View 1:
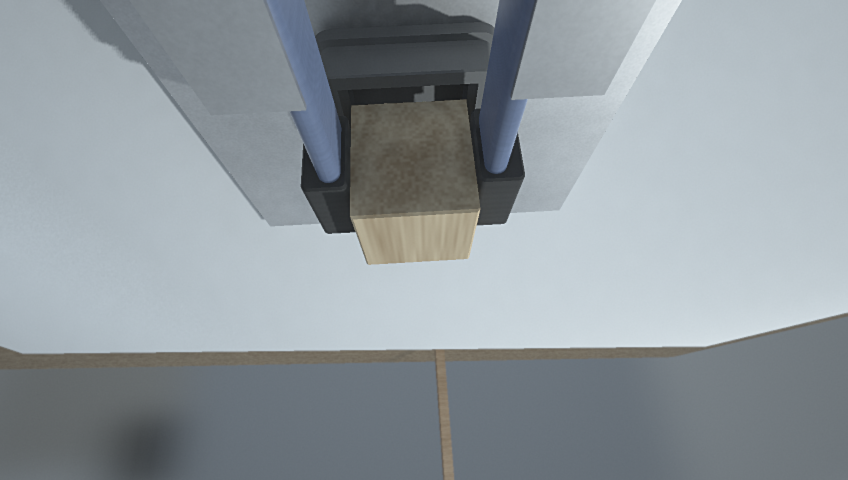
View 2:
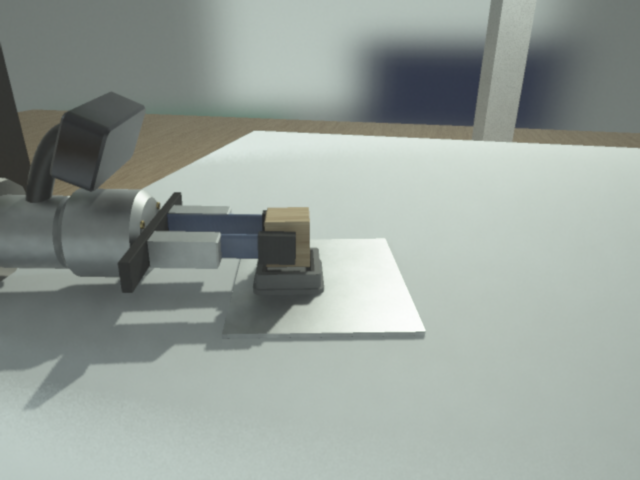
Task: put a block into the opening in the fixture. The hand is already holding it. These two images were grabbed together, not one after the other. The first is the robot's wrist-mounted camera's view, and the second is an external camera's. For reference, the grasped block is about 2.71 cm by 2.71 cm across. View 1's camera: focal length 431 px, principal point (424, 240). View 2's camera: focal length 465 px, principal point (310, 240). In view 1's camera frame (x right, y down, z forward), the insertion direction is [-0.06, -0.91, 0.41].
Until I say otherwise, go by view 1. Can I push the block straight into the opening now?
Yes. It's lined up and straight, so slide it straight in.
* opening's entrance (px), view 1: (410, 132)
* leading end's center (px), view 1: (410, 137)
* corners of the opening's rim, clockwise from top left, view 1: (347, 96), (469, 90), (460, 160), (364, 165)
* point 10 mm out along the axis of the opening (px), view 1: (412, 163)
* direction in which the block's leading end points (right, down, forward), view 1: [-0.06, -0.91, 0.41]
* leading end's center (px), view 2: (288, 258)
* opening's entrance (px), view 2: (288, 260)
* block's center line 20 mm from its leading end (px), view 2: (288, 229)
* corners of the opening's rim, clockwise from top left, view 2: (267, 251), (310, 250), (311, 270), (265, 270)
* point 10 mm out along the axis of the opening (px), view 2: (288, 246)
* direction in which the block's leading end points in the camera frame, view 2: [0.00, 0.92, 0.40]
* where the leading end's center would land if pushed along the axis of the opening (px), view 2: (288, 260)
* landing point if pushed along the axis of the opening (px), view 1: (410, 132)
